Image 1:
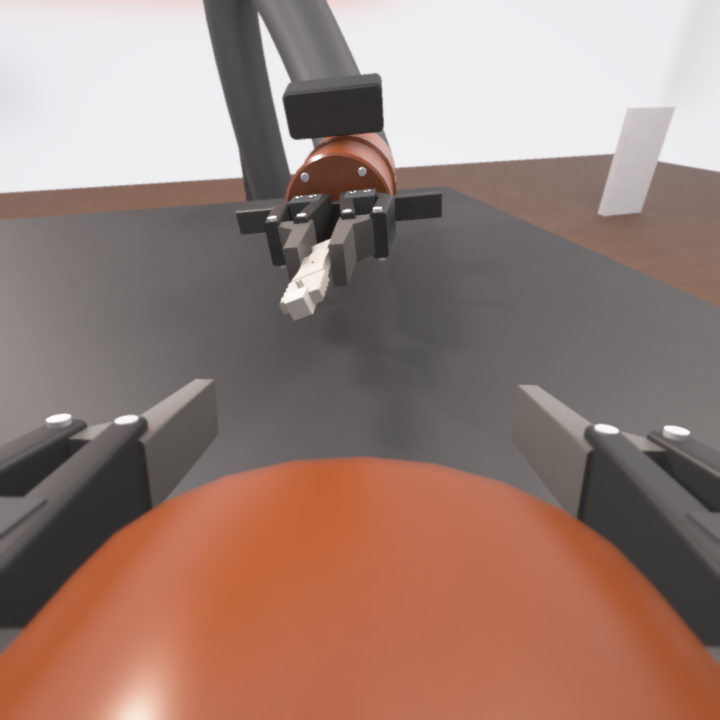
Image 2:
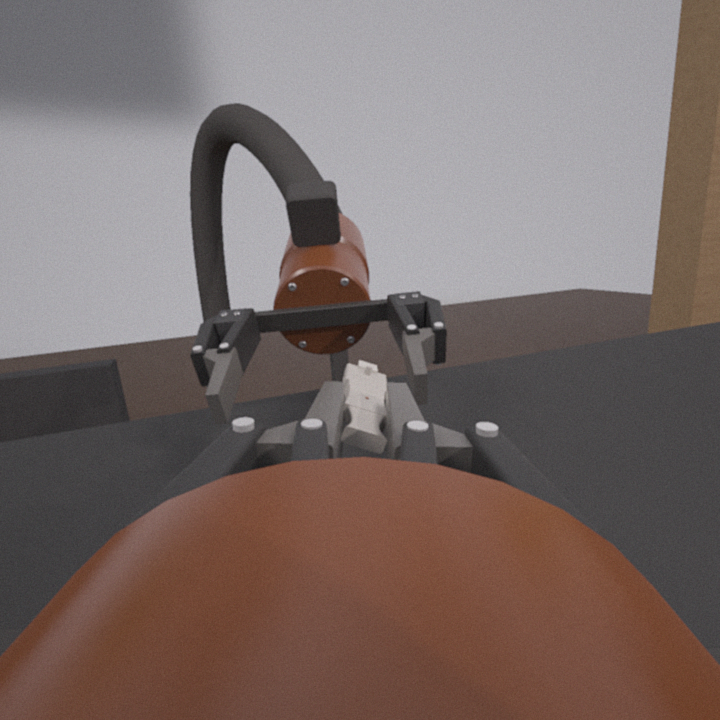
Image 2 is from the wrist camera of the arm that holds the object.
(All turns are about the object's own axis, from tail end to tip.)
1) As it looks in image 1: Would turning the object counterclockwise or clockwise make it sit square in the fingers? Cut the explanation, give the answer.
clockwise

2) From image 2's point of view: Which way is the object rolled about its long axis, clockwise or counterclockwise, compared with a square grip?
clockwise

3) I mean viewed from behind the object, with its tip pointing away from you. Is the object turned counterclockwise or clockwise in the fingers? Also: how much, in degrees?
clockwise, 17.1°
